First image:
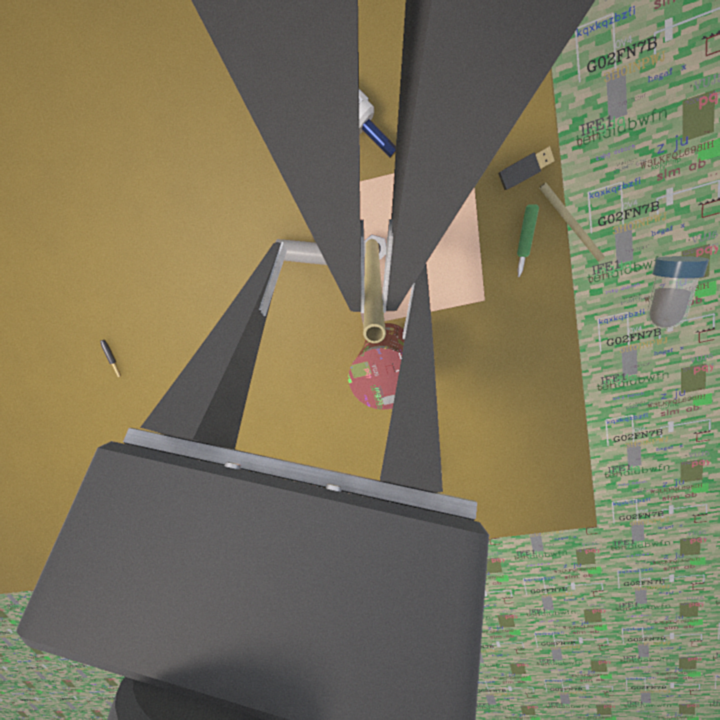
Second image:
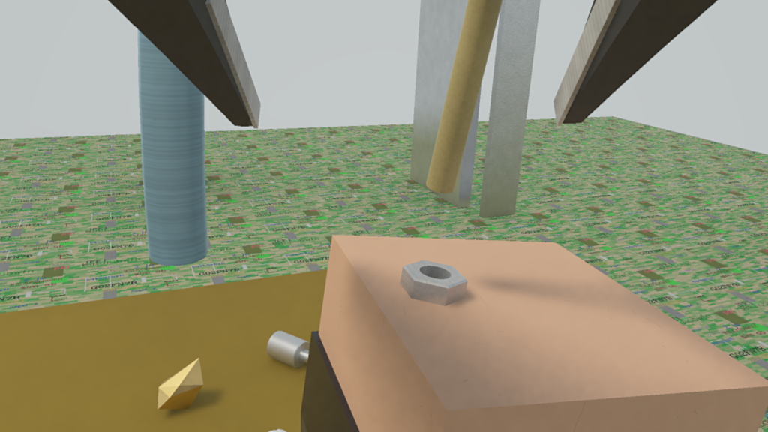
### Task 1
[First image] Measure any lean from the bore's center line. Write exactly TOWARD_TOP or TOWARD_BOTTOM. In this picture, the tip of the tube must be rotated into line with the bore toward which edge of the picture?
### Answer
TOWARD_BOTTOM

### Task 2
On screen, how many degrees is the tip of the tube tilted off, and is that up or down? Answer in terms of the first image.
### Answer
13°, up

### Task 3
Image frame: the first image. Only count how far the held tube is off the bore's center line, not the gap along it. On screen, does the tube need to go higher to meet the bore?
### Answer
No

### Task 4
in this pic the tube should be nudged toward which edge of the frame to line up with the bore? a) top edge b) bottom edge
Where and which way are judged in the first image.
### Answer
b

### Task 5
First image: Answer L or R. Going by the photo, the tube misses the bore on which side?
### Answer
L

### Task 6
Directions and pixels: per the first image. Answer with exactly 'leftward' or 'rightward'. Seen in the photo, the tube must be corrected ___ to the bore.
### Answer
rightward
